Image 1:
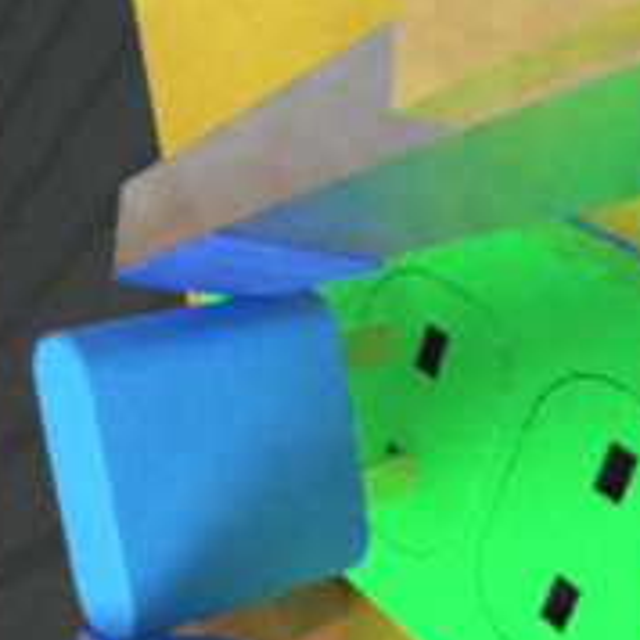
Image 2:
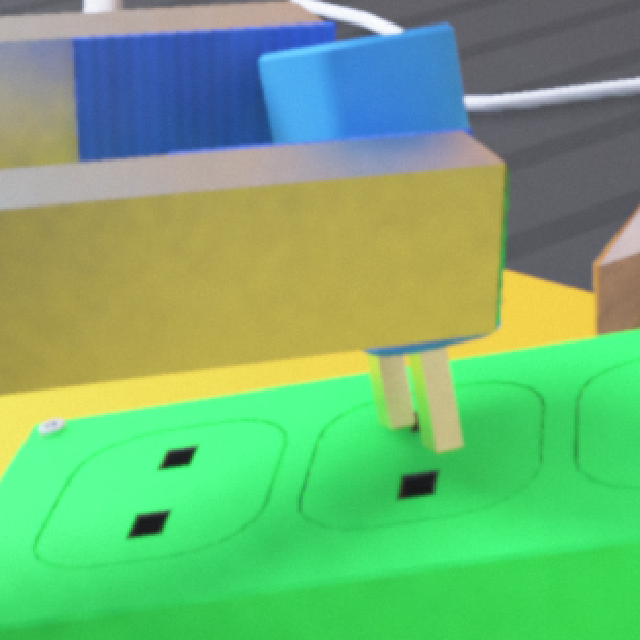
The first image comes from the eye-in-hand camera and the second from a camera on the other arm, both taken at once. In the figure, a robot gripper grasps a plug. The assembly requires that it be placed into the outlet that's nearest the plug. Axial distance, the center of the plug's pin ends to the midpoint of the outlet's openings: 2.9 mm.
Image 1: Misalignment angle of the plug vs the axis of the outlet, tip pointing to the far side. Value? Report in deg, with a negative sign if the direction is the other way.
-6
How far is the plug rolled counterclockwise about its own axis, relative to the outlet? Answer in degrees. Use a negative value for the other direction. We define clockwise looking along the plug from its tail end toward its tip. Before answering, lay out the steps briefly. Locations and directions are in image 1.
Across its tip, its midline runs from (387, 320) to (413, 488)
Matched to the outlet, that would run from (412, 327) to (389, 477)
So it's rolled about 26° counterclockwise
=> 26
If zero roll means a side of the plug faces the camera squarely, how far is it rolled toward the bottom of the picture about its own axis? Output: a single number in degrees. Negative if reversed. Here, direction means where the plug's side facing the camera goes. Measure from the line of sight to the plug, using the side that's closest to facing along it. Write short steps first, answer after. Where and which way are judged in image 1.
Across its tip, its midline runs from (387, 320) to (413, 488)
Square to the camera, that would run from (378, 322) to (422, 488)
So it's rolled about 11° toward the bottom of the picture
=> 11
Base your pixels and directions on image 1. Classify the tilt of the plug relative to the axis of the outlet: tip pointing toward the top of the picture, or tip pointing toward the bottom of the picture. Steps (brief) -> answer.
Tip at (401, 405)
50 mm back along its center line: (129, 478)
If it were straight, that would be at (139, 412)
The difference has a component of 66.8 px toward the bottom of the picture
At about 7.08 px/mm, that's 66.8 / 7.08 = 9.4 mm
Its tail end leans asin(9.4 / 50) = 11° that way, so its tip points toward the top of the picture
=> Up
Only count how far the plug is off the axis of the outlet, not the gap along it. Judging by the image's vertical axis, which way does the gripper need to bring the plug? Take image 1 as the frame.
Down
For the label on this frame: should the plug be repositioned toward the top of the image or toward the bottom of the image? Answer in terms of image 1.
Bottom
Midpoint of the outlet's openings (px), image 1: (411, 411)
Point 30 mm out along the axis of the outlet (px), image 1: (269, 416)
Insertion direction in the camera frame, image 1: [0.86, -0.03, 0.50]
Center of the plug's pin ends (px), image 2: (419, 437)
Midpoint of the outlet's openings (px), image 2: (424, 451)
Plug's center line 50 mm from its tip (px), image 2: (359, 97)
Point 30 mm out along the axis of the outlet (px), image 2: (381, 265)
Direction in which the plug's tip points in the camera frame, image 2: [0.17, 0.95, 0.26]
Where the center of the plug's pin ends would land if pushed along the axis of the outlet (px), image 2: (423, 454)
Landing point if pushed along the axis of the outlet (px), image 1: (413, 405)
